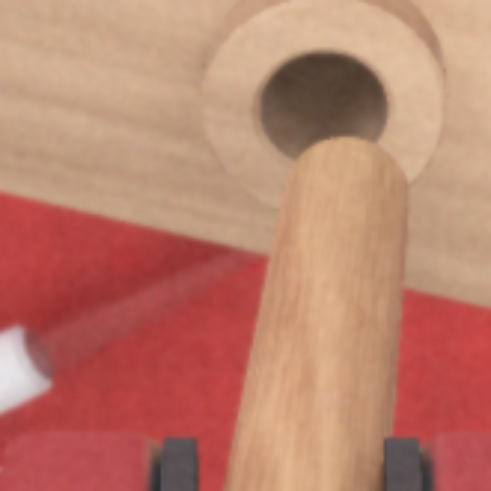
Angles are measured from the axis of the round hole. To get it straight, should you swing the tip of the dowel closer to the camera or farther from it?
closer

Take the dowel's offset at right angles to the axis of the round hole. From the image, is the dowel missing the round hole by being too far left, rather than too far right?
No

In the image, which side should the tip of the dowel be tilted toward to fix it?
Left
